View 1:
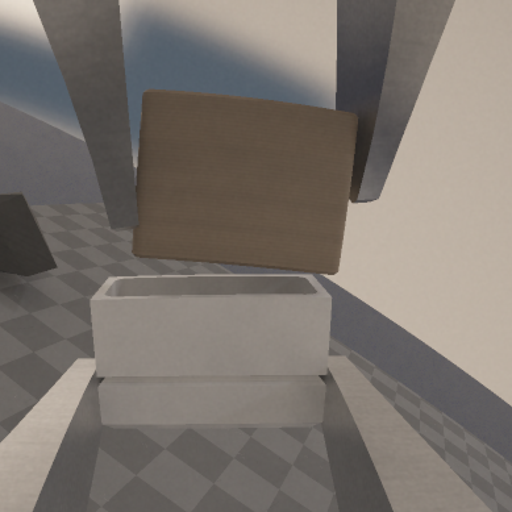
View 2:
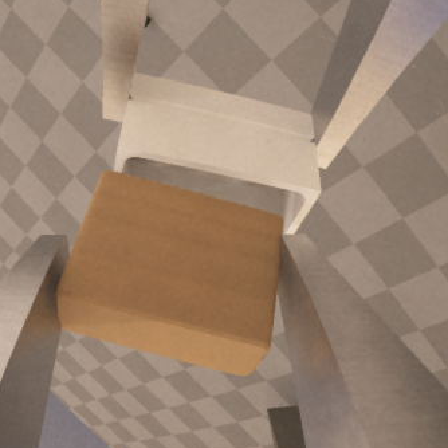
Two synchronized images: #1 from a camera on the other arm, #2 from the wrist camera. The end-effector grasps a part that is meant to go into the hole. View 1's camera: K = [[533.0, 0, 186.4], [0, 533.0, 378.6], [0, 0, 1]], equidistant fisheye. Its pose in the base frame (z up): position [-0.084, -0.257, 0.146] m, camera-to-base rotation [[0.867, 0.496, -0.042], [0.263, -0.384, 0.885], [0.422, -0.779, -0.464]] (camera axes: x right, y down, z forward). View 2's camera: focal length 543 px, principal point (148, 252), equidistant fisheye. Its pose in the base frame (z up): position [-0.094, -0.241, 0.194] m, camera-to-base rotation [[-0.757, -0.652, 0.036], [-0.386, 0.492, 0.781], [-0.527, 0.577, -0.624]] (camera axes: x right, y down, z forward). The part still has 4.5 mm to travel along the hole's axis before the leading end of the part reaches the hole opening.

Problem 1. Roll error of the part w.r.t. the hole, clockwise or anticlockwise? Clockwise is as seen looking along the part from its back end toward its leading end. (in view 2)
anticlockwise
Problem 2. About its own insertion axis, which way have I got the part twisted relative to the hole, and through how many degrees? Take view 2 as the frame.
Counterclockwise, through 3 degrees.
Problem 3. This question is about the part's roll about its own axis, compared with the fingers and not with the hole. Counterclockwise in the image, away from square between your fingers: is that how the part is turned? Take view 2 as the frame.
No
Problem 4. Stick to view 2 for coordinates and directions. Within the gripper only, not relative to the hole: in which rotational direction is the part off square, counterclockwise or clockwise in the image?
Clockwise
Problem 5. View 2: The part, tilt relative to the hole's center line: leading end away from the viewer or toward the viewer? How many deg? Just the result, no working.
away, 1°
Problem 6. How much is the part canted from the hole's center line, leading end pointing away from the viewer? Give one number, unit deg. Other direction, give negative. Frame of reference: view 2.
1
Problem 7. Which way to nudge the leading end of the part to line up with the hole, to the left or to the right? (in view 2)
right
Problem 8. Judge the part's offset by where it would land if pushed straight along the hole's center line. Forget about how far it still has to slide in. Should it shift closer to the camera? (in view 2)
No
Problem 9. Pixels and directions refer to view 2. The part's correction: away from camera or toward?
Away from the camera.
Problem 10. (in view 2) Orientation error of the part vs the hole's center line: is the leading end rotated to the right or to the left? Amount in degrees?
right, 6°
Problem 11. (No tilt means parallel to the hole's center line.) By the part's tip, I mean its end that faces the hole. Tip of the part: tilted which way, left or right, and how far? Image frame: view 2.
6° to the right
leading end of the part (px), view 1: (234, 258)
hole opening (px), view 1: (210, 284)
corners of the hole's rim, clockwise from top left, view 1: (116, 278), (304, 276), (319, 294), (102, 297)
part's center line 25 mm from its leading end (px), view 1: (248, 111)
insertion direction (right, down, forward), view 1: [0.03, 0.92, 0.39]
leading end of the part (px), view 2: (188, 212)
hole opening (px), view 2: (210, 198)
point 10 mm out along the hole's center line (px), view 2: (208, 240)
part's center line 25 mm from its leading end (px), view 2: (160, 330)
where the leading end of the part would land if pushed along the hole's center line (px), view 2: (190, 193)
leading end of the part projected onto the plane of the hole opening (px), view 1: (234, 284)
